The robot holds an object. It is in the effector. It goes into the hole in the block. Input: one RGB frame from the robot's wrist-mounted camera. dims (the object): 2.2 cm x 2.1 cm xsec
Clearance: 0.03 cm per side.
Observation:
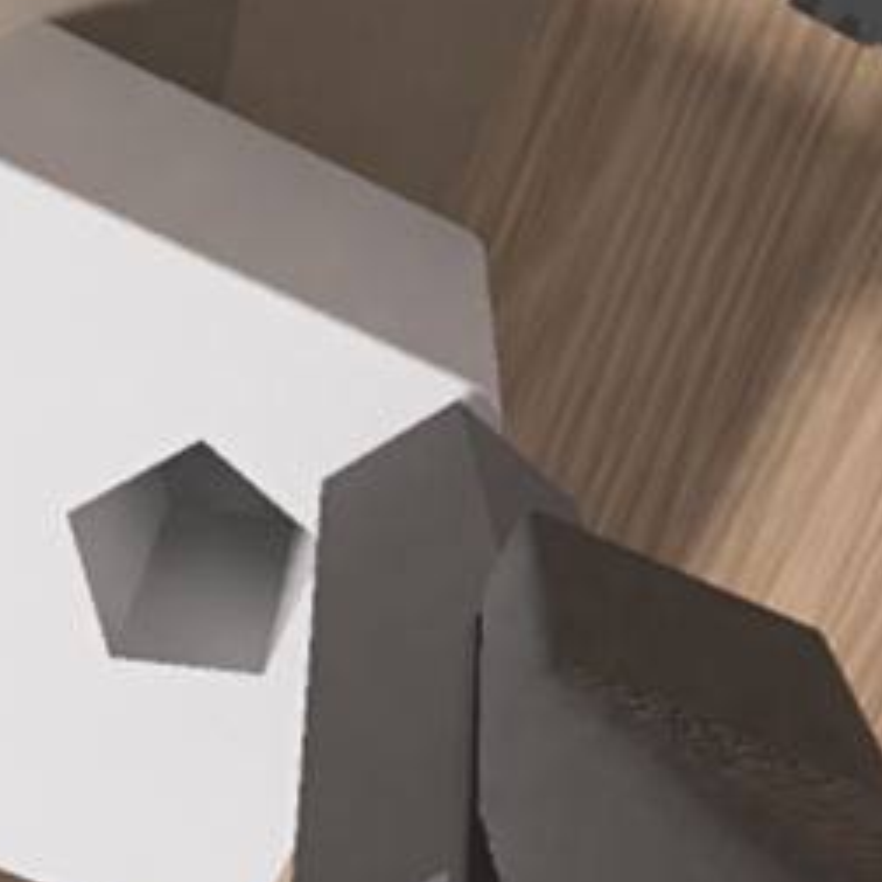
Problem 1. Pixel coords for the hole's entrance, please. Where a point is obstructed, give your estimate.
(193, 568)
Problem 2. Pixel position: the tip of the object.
(445, 531)
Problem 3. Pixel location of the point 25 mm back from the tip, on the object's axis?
(459, 617)
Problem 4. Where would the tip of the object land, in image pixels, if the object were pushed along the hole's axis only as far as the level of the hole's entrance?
(445, 521)
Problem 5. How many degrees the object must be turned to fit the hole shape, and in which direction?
2° clockwise
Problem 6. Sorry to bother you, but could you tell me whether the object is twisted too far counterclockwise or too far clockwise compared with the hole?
Counterclockwise
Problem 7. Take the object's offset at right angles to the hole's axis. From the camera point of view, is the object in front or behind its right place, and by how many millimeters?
In front, 8.4 mm
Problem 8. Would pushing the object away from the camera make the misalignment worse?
No
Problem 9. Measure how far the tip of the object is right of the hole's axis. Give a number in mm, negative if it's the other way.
21.1
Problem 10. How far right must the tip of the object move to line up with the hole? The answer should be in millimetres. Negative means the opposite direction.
-21.1
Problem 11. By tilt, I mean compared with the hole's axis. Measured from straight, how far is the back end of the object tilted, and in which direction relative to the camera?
5°, toward the camera
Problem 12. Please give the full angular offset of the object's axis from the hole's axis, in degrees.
5°
